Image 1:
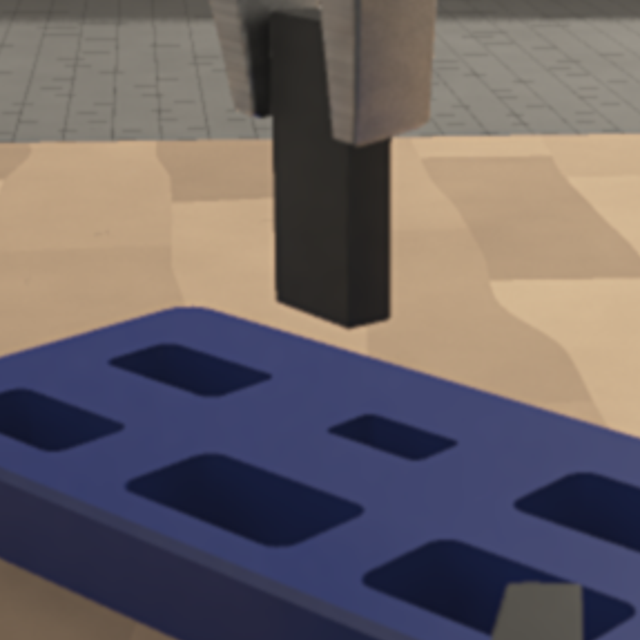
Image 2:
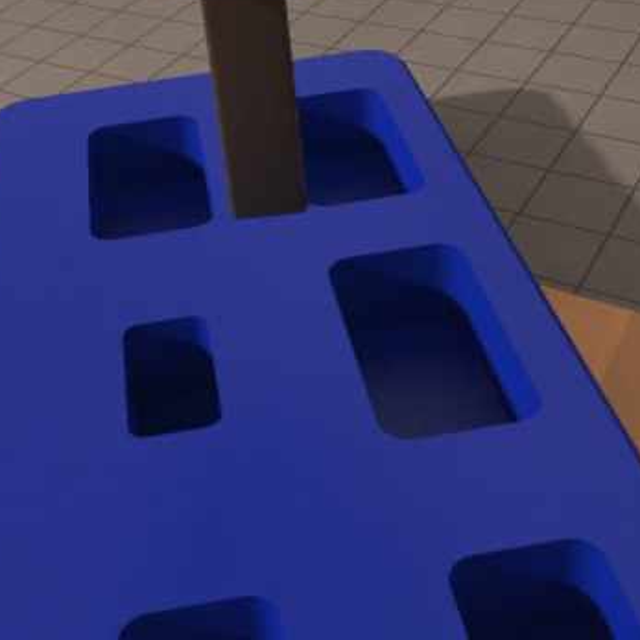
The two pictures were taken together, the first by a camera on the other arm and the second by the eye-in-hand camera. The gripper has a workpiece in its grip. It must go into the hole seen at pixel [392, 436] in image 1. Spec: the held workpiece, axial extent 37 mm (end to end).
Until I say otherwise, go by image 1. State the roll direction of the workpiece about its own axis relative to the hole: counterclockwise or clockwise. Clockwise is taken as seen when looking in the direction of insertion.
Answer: clockwise
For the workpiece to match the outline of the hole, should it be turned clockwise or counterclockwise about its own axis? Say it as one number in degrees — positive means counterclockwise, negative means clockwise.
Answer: +7
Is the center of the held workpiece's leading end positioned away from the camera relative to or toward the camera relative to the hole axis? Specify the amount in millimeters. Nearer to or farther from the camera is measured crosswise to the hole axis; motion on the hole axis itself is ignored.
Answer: toward, 10.4 mm
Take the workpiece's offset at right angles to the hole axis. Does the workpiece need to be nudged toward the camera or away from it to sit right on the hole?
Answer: Away from it
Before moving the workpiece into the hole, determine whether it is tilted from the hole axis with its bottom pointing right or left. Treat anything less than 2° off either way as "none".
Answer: none
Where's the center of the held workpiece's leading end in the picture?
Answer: (332, 311)
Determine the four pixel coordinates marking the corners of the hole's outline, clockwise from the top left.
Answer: (321, 430), (369, 412), (463, 442), (416, 463)
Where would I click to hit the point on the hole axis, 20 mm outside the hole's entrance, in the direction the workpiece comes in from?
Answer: (390, 298)
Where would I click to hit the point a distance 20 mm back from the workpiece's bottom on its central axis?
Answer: (331, 156)
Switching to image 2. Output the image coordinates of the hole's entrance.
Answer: (169, 372)
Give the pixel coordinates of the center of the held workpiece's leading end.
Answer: (268, 175)
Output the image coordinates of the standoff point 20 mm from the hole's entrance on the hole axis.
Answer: (144, 216)
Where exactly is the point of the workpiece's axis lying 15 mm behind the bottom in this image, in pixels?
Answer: (251, 40)
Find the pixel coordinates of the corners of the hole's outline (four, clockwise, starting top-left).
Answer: (121, 327), (206, 313), (224, 424), (128, 440)
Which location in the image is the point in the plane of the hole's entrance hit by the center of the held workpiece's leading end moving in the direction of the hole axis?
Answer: (285, 343)
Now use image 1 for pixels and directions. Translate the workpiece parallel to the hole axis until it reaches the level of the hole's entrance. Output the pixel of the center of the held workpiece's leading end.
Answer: (335, 466)
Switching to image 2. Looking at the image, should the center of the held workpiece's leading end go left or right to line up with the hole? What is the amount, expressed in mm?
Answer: left, 12.7 mm
